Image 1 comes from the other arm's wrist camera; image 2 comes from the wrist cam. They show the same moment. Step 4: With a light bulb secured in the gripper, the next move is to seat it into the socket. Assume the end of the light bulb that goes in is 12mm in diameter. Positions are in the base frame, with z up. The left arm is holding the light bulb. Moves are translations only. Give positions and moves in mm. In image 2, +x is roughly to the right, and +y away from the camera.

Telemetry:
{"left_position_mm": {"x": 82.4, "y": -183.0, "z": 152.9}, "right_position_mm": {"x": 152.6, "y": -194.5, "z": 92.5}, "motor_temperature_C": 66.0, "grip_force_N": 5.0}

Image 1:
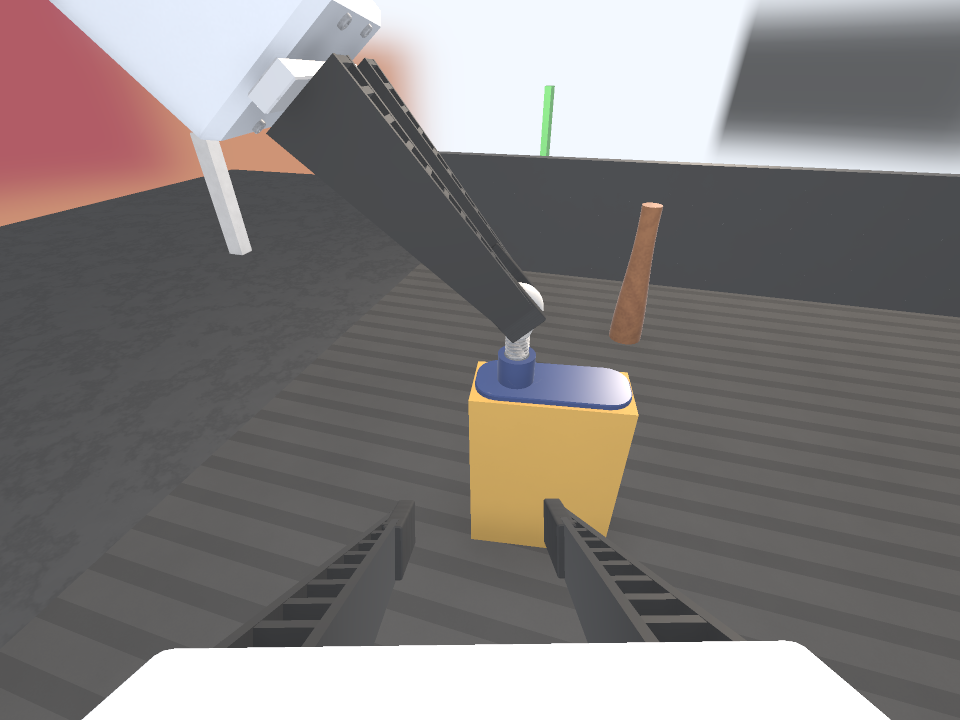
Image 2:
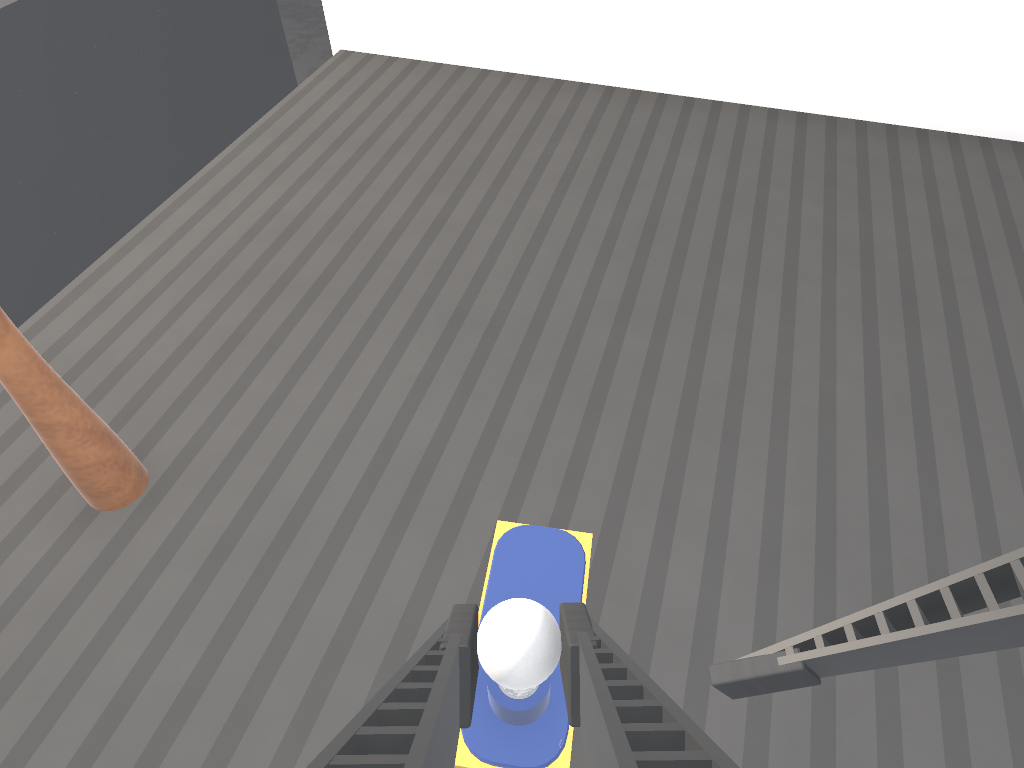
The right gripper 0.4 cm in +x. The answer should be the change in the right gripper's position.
{"x": 4.0, "y": 0.0, "z": 0.0}
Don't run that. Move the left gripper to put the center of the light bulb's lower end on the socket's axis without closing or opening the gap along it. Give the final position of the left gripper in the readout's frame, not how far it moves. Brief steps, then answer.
Now at {"x": 82.4, "y": -183.0, "z": 152.9}
Move by {"x": -0.2, "y": 0.0, "z": 0.0}
x: 82.4 - 0.2 = 82.2
y: -183.0 + 0.0 = -183.0
z: 152.9 + 0.0 = 152.9
Final answer: {"x": 82.2, "y": -183.0, "z": 152.9}
